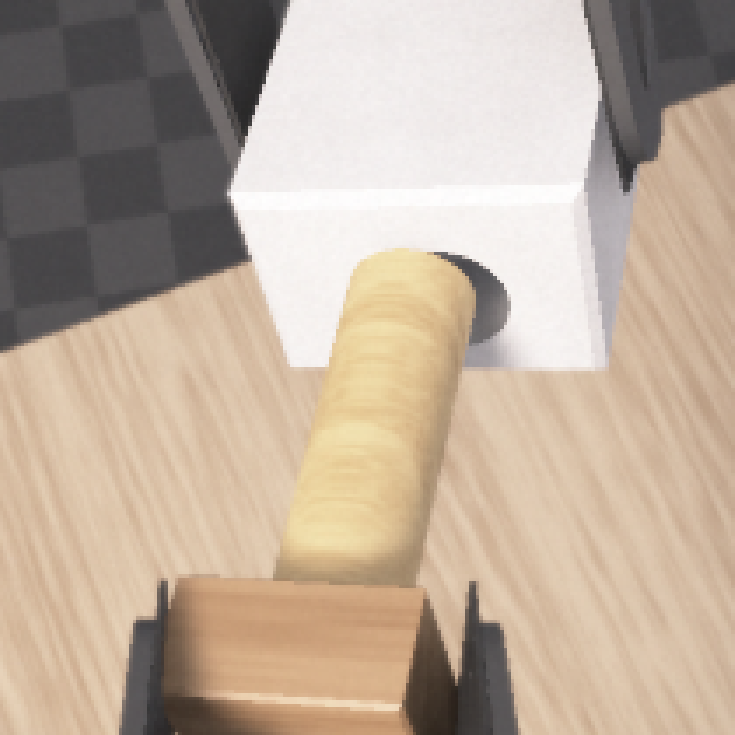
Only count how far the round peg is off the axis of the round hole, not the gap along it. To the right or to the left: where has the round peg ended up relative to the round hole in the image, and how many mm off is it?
To the left, 4 mm
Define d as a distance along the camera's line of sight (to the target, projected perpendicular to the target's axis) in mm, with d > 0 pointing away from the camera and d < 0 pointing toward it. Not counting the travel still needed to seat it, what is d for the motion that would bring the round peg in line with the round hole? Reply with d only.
2
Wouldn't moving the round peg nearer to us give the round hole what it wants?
No
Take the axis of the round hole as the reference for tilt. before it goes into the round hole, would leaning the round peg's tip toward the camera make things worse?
yes
